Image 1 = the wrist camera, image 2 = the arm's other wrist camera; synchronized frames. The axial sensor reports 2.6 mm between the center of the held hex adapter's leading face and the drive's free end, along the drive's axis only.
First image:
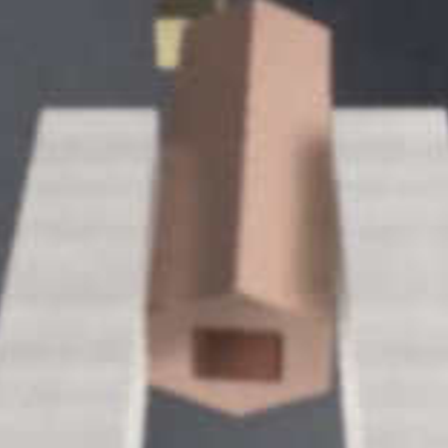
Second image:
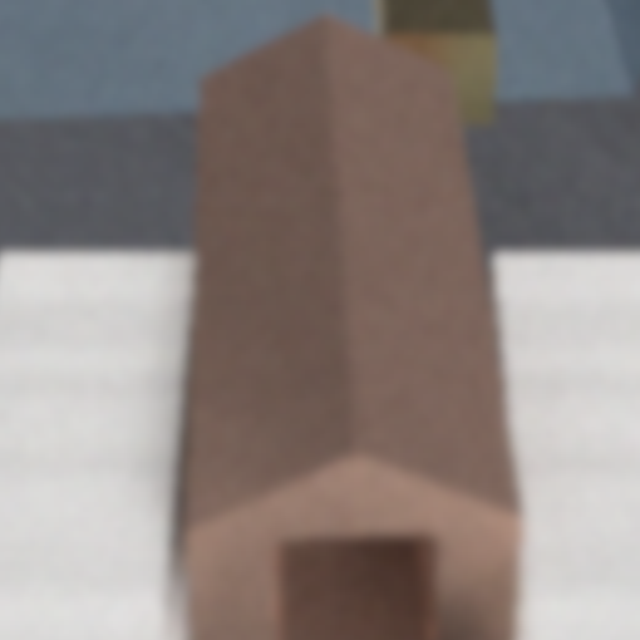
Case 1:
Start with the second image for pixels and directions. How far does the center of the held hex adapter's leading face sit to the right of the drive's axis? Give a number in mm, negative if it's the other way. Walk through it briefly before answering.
Leading end at [325, 128], drive at [439, 80]
Gap along the axis ≈ 2.6 mm
Pushed straight on, it lands at [325, 99]
Its miss has a component of 115.7 px to the left
Scale that way ≈ 17.84 px/mm
Offset = 115.7 / 17.84 = 6.5 mm
So: -6.5

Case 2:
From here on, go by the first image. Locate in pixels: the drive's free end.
[189, 43]

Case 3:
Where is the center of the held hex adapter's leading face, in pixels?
[254, 55]

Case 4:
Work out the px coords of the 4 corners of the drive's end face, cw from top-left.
[155, 19], [221, 20], [222, 67], [158, 66]

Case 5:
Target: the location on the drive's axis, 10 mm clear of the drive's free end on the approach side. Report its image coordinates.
[182, 123]

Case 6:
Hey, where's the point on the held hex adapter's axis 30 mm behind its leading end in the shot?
[237, 354]

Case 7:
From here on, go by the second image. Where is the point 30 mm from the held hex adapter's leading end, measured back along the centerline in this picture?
[356, 592]

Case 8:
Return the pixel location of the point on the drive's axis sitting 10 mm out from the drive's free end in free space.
[453, 201]

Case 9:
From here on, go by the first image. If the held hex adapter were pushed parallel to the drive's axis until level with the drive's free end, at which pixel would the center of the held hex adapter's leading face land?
[255, 36]
